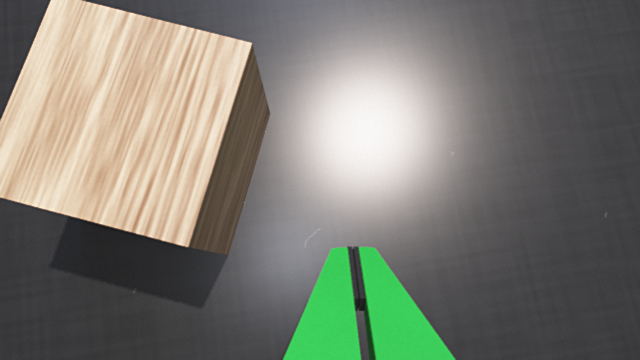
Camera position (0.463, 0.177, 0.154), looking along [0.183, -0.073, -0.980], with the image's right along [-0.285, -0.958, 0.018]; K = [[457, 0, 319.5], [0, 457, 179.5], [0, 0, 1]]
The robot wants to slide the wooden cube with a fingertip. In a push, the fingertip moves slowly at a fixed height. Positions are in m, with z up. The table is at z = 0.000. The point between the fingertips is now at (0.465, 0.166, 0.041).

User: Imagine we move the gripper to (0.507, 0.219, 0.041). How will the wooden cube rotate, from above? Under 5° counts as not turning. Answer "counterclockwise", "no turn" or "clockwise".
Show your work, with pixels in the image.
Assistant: The push goes from (352, 252) to (100, 150).
In the image, it goes mostly left.
The center of mass is at (153, 143). Projected to the push's height, it's at (132, 126).
The push's line passes below the center of mass.
Pushing left, below the center of mass, turns it clockwise.
Answer: clockwise

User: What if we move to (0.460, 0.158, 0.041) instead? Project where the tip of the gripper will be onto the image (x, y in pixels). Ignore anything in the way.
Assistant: (390, 260)

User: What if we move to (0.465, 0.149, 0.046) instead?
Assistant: (424, 231)
